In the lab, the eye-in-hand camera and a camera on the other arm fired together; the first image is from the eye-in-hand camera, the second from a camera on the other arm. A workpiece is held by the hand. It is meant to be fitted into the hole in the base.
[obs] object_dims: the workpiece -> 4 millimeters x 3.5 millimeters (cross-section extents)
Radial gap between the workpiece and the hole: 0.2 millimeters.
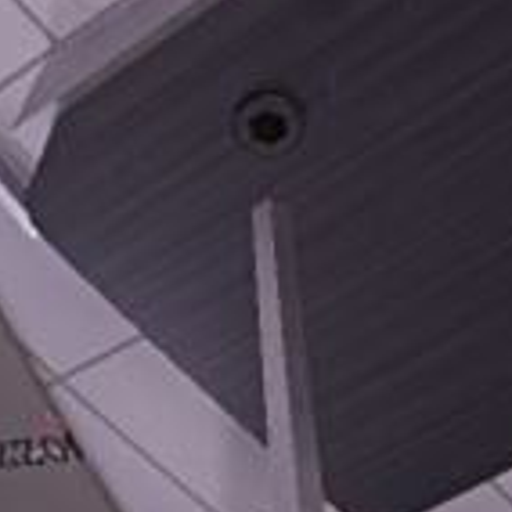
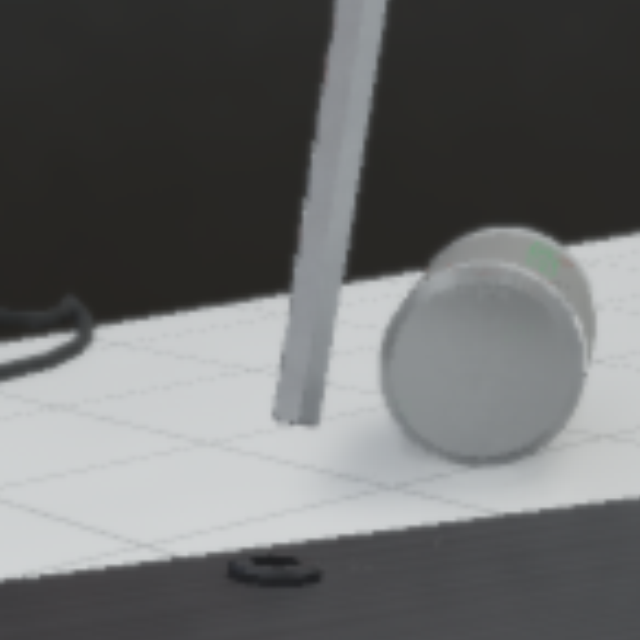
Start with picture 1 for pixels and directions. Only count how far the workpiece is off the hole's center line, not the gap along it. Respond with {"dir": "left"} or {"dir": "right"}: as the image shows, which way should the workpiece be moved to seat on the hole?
{"dir": "left"}
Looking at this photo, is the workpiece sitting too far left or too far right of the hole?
It's sitting too far right.
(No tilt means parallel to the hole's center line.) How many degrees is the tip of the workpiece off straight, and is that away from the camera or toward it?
5°, away from the camera
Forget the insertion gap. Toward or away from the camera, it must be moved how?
Toward the camera
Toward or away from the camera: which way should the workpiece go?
Toward the camera
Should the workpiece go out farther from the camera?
No
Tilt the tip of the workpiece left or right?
Right
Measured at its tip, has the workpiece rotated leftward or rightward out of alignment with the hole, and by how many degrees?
Leftward, 6°
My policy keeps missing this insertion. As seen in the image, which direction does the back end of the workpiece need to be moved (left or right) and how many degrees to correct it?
Left, 6 degrees
